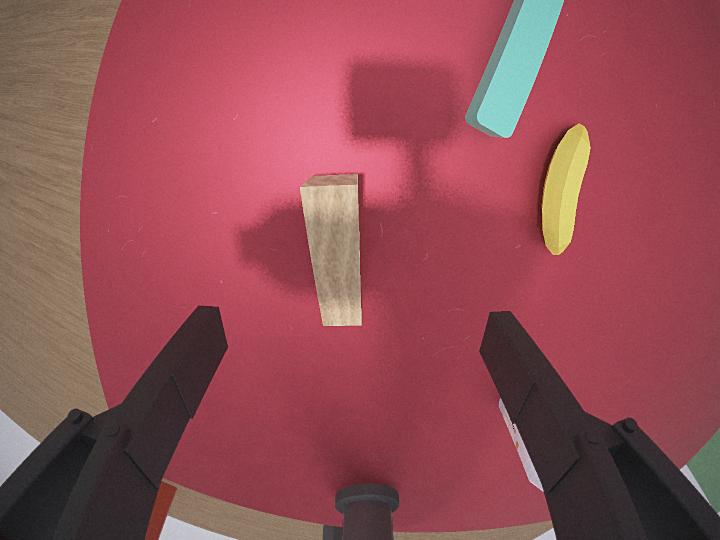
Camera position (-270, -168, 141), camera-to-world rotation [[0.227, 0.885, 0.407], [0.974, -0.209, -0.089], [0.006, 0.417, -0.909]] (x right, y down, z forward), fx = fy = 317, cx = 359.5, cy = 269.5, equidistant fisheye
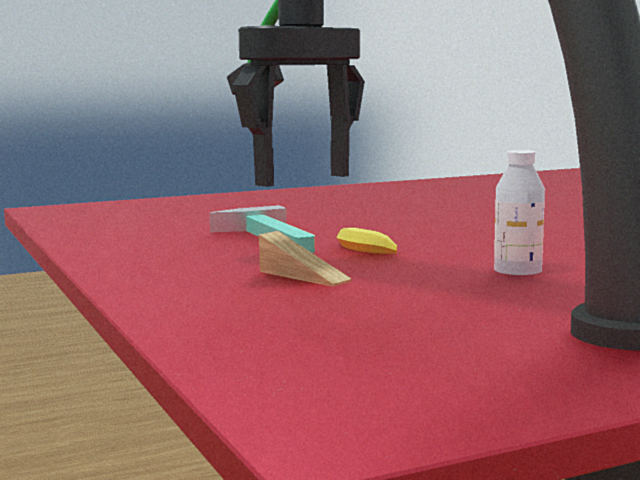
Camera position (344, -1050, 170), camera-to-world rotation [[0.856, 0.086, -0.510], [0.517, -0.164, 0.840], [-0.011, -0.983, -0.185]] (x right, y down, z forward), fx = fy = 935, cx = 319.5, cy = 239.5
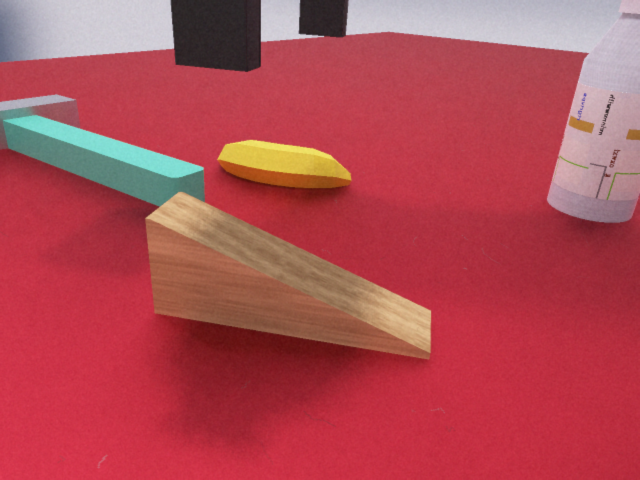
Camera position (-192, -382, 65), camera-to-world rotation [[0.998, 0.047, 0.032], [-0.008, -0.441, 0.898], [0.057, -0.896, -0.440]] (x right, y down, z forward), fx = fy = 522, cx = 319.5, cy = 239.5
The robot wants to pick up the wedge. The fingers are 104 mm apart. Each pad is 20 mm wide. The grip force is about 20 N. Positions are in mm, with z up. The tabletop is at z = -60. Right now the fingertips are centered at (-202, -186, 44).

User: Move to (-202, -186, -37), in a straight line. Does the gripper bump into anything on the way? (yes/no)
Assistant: no

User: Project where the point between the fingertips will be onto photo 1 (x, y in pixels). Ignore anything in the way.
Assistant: (355, 253)

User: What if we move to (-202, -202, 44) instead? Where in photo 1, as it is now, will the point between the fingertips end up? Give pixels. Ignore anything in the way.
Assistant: (314, 340)

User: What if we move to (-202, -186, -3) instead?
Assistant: (354, 278)
